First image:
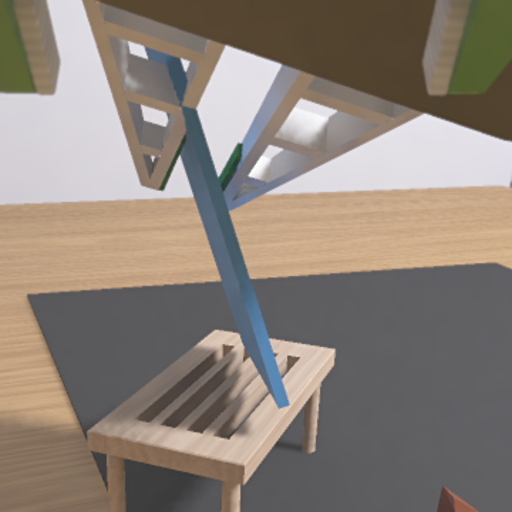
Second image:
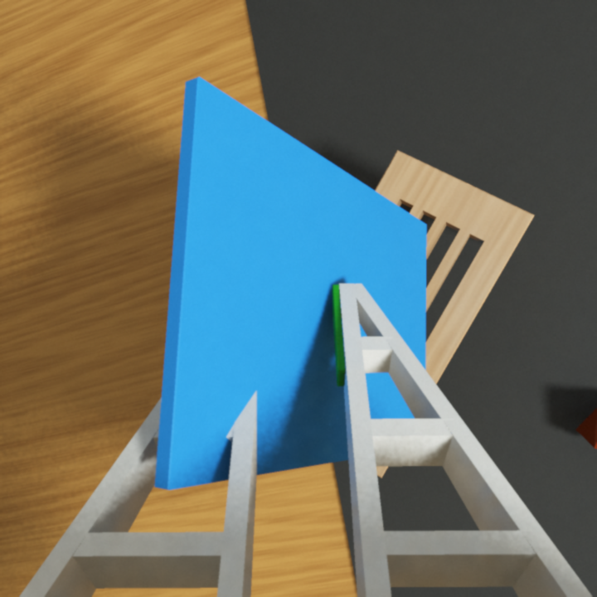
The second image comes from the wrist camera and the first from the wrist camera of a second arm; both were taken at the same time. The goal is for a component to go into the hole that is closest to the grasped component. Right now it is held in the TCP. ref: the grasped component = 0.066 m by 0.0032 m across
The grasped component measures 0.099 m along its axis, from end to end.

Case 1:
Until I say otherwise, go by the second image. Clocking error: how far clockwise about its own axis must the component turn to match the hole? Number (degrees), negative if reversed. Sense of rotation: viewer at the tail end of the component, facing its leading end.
30
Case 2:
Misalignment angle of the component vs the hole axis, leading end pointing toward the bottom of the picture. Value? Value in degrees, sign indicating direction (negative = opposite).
5
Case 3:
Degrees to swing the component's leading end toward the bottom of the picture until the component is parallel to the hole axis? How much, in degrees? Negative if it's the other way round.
-5
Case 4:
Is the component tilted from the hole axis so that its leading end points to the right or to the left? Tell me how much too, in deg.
19 degrees right
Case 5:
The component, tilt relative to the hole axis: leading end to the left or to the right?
right
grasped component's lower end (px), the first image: [263, 370]
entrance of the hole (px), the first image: [261, 392]
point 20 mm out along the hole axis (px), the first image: [264, 331]
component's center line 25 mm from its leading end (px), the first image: [238, 294]
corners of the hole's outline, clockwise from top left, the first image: [287, 355], [300, 357], [229, 439], [212, 435]
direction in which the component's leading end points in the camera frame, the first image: [0.30, 0.87, 0.39]
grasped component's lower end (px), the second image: [420, 332]
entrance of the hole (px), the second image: [421, 333]
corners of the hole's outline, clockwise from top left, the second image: [469, 233], [484, 241], [374, 431], [361, 422]
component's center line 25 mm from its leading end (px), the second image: [383, 323]
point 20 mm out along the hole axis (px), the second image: [417, 333]
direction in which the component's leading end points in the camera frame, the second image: [0.56, 0.15, 0.81]
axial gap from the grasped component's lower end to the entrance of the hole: 7 mm
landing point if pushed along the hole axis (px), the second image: [422, 332]
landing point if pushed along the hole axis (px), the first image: [262, 391]
